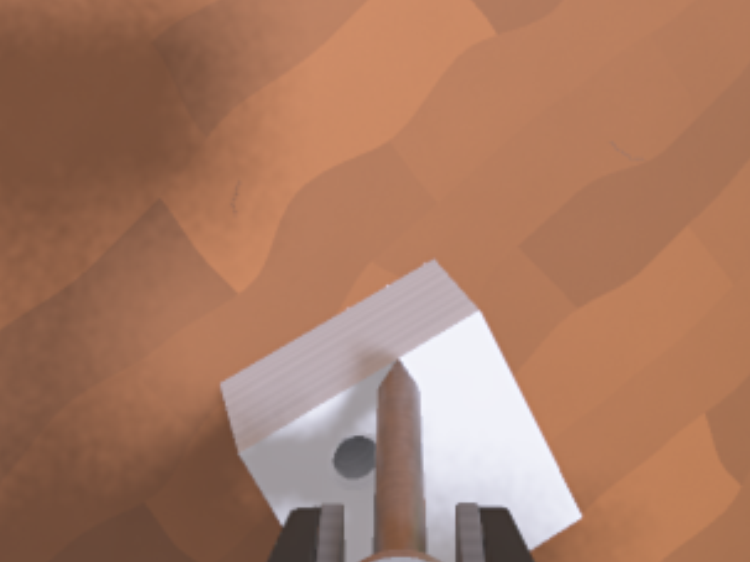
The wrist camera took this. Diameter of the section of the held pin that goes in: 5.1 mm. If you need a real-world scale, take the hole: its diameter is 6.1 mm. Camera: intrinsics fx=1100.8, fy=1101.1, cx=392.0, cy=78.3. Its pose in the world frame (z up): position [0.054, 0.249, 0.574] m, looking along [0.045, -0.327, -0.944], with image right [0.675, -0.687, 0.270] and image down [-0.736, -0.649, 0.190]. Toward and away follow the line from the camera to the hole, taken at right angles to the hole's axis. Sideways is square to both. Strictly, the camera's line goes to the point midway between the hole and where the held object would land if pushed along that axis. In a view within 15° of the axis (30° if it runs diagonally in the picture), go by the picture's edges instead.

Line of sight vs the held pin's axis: 28°
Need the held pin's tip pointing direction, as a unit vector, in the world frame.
[0.22, -0.16, -0.96]
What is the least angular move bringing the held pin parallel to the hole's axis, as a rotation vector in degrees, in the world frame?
[9, 13, 0]
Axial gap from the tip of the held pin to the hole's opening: 2 mm
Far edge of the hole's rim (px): (368, 479)
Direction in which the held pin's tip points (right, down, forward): [0.00, -0.24, 0.97]
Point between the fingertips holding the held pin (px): (399, 529)
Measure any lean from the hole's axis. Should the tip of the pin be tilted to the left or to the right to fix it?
The tip should be tilted to the left.
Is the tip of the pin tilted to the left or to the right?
The tip is tilted to the right.
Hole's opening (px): (358, 461)
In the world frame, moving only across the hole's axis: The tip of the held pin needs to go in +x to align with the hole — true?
No
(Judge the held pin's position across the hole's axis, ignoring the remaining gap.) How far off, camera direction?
10 mm too close to the camera.
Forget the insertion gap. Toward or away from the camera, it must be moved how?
Away from the camera
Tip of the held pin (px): (398, 362)
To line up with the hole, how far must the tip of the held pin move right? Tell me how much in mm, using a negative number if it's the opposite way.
-10
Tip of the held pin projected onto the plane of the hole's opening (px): (394, 355)
